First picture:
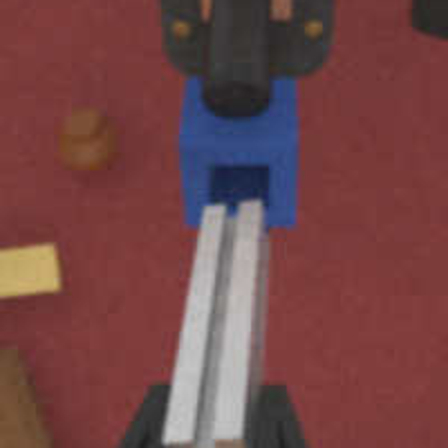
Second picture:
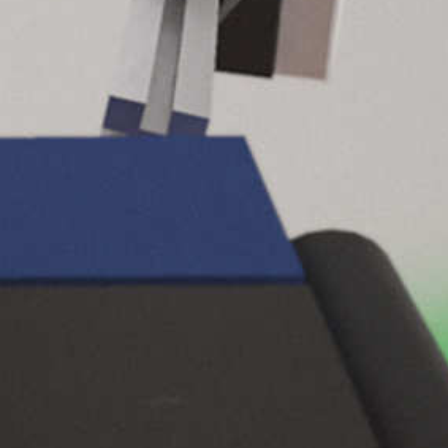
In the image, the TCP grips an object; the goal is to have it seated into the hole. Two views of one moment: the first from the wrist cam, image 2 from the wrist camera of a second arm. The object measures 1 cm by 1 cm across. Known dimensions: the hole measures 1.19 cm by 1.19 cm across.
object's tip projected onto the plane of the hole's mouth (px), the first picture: (240, 163)
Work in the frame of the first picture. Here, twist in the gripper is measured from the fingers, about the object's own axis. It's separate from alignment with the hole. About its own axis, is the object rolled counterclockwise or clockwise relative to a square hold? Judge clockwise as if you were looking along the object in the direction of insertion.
counterclockwise
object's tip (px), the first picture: (237, 227)
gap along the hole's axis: 17 mm
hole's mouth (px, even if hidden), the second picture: (102, 248)
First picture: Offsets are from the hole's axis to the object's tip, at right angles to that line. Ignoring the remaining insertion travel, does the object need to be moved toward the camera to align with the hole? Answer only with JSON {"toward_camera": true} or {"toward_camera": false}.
{"toward_camera": false}
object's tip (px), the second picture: (148, 151)
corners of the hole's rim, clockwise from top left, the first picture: (207, 165), (269, 165), (269, 209), (210, 209)
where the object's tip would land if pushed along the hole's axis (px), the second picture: (174, 245)
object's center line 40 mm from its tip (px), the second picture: (170, 10)
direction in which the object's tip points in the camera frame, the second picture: [-0.21, 0.39, -0.90]
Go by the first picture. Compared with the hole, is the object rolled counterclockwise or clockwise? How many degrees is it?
counterclockwise, 10°
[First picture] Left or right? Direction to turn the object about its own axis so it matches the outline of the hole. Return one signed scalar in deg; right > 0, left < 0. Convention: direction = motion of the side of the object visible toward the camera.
10
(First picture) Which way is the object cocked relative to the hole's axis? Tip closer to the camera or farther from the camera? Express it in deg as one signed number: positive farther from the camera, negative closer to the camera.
12
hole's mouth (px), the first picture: (239, 187)
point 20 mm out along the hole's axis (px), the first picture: (236, 263)
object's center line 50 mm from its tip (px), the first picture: (213, 437)
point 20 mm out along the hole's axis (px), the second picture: (81, 139)
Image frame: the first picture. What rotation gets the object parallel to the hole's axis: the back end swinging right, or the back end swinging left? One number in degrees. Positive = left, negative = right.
-3
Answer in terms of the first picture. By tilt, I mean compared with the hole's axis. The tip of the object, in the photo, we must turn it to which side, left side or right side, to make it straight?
left
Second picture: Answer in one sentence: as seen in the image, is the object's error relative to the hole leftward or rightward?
Its error is rightward.
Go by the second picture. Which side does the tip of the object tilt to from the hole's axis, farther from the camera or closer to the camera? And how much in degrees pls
closer, 5°
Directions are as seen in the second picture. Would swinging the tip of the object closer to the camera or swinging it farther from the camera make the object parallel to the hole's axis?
farther
